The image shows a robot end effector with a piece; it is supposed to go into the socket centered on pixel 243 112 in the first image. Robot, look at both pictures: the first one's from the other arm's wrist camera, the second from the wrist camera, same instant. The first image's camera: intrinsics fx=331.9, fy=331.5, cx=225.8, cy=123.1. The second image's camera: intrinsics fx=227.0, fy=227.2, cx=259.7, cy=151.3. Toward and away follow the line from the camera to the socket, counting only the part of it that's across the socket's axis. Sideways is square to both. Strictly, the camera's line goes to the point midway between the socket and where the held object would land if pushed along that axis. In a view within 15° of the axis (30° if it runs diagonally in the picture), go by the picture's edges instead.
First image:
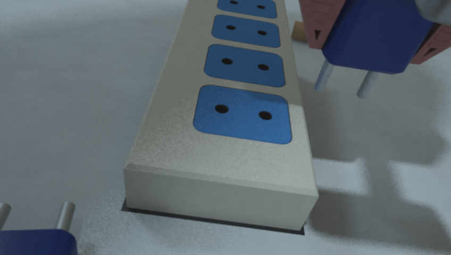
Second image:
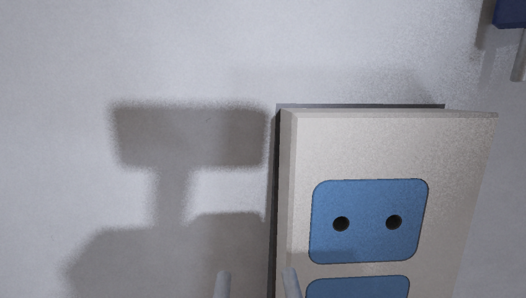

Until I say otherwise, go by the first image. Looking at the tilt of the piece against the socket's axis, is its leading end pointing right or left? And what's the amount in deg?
1° left

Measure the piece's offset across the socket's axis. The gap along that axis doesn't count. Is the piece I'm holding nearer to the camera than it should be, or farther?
It's farther than it should be.

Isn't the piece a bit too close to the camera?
No

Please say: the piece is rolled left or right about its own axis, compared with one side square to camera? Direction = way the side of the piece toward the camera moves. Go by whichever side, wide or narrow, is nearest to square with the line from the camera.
right

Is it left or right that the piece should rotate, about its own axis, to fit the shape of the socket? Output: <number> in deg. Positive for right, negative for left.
-1
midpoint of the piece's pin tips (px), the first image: (339, 93)
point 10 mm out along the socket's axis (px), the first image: (248, 93)
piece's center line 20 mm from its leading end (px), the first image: (359, 52)
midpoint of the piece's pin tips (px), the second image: (256, 273)
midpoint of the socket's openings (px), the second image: (367, 223)
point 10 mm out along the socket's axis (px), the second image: (384, 241)
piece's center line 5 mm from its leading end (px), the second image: (257, 287)
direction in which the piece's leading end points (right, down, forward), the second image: [-0.05, -0.24, 0.97]
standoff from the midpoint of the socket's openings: 11.9 mm
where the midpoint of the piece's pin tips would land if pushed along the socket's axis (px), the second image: (254, 247)
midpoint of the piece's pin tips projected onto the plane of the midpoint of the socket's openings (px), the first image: (329, 113)

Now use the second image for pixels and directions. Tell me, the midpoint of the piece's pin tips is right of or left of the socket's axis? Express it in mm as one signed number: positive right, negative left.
-39.0

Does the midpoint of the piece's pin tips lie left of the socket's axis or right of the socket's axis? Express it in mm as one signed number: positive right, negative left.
-39.0
